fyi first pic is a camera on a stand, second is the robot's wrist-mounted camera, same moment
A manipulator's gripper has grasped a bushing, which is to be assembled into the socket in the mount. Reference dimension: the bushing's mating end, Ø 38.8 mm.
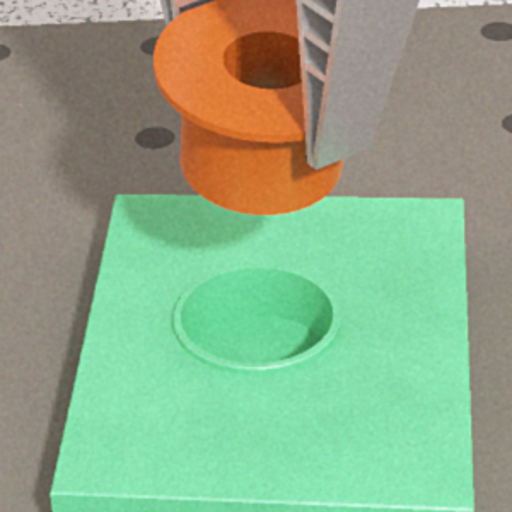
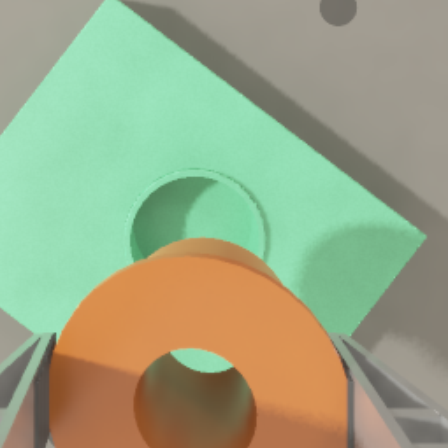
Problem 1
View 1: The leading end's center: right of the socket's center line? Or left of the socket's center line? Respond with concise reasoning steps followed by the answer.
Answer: Leading end at [261, 160], socket at [256, 314]
Gap along the axis ≈ 45.7 mm
Pushed straight in, it lands at [263, 310]
Its miss has a component of 6.4 px right
Scale that way ≈ 3.91 px/mm
Offset = 6.4 / 3.91 = 1.6 mm
Answer: Right
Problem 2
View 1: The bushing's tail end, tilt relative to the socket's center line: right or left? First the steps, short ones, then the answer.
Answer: Leading end at [261, 160]
20 mm back along its center line: [266, 93]
If it were straight, that would be at [260, 86]
The difference has a component of 6.2 px right
At about 4.35 px/mm, that's 6.2 / 4.35 = 1.4 mm
Its tail end leans asin(1.4 / 20) = 4° that way, so its leading end points left
Answer: Right
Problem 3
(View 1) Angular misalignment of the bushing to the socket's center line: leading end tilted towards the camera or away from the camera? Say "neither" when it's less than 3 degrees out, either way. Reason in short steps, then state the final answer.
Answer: If it were straight, the bushing would be seen about 57° from end-on
It's seen about 50° from end-on
Its tail end leans 57 - 50 = 7° towards the camera, so its leading end points away from the camera
Answer: Away
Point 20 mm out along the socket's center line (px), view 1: [255, 250]
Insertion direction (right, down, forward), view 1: [0.07, 0.73, 0.68]
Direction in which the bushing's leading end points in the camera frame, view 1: [0.01, 0.64, 0.77]
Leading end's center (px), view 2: [206, 324]
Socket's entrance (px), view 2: [194, 240]
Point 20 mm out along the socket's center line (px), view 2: [198, 267]
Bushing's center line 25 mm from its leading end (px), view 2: [196, 394]
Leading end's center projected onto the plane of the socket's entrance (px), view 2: [195, 247]
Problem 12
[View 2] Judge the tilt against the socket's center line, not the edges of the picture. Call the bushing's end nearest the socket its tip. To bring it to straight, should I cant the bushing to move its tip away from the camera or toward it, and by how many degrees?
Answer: Tip toward the camera, 2°
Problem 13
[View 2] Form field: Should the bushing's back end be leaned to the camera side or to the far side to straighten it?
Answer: The back end should be leaned 2° to the far side.
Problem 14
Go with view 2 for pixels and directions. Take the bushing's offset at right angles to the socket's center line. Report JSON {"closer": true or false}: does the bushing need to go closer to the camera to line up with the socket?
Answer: {"closer": true}
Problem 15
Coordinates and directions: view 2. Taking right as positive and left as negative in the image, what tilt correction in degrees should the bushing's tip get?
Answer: -8°
